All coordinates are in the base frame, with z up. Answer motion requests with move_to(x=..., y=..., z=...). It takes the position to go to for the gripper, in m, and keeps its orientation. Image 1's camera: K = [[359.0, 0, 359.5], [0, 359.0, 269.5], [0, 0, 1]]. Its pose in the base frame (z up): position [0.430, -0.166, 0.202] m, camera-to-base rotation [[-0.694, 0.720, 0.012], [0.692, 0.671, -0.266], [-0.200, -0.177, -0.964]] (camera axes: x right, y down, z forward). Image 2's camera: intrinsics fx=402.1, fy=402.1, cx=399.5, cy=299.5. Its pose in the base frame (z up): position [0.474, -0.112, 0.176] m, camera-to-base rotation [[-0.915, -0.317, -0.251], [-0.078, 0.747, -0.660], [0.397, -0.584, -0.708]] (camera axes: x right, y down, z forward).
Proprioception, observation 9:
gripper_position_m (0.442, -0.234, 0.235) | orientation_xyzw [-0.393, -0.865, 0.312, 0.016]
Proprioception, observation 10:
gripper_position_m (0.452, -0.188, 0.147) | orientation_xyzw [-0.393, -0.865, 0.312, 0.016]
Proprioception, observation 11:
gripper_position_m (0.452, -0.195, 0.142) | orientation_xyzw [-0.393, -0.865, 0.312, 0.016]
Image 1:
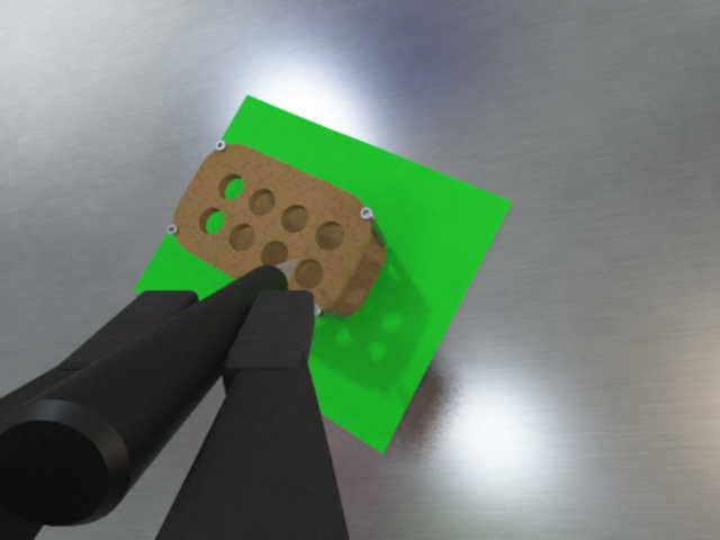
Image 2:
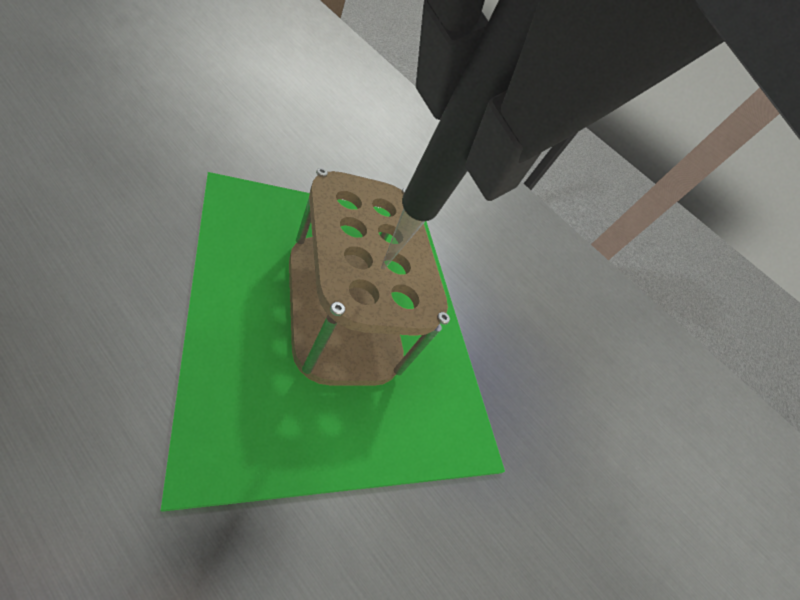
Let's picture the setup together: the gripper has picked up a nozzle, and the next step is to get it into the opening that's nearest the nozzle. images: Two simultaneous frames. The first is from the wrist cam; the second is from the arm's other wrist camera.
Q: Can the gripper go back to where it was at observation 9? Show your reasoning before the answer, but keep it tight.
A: Now at (0.452, -0.195, 0.142)
Move by (-0.010, -0.039, 0.093)
x: 0.452 - 0.010 = 0.442
y: -0.195 - 0.039 = -0.234
z: 0.142 + 0.093 = 0.235
Final answer: move_to(x=0.442, y=-0.234, z=0.235)
